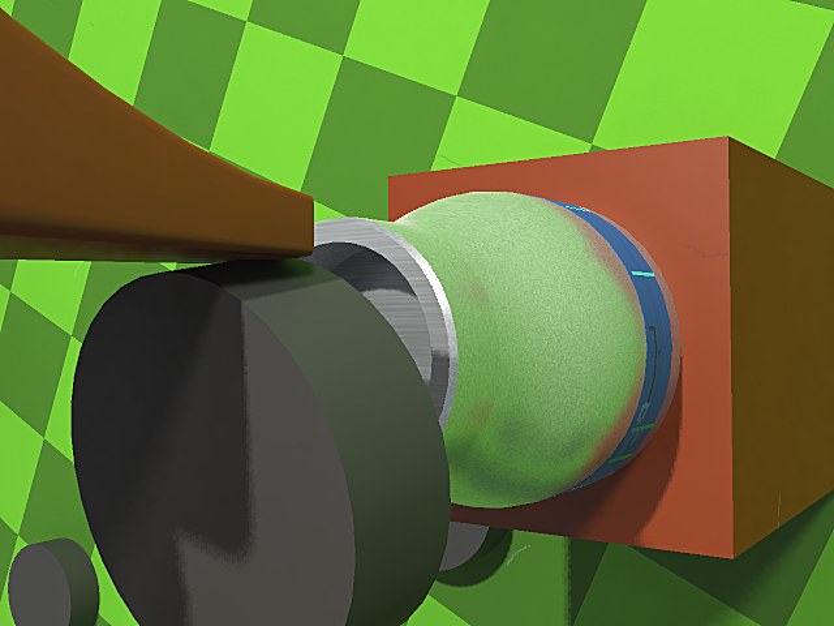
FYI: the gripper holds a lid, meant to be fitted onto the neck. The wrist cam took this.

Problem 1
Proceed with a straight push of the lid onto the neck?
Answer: No. Tilt the lid's tail end 9 degrees toward the top of the picture and 6 degrees to the near side, pivoting on its leading end. Move the lid 9 mm toward the top of the picture and 9 mm to the far side. Then push it straight on.
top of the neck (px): (335, 357)
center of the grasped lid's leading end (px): (294, 451)
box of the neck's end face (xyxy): [239, 222, 448, 493]
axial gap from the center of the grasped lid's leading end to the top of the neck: 18 mm
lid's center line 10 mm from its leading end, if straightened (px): (218, 464)
